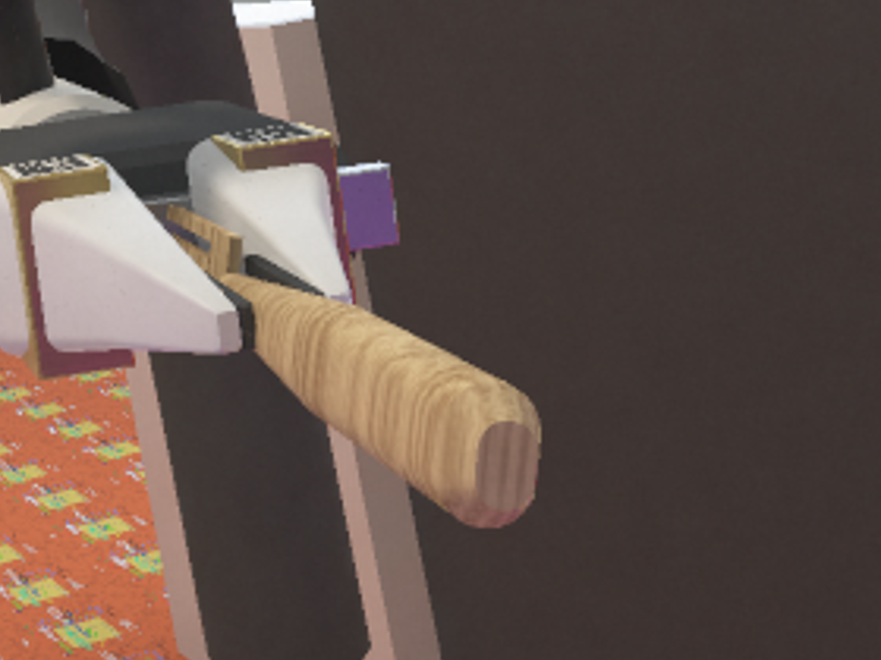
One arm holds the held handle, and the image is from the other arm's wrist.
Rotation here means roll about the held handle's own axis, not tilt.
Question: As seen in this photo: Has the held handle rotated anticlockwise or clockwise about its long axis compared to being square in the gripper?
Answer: clockwise
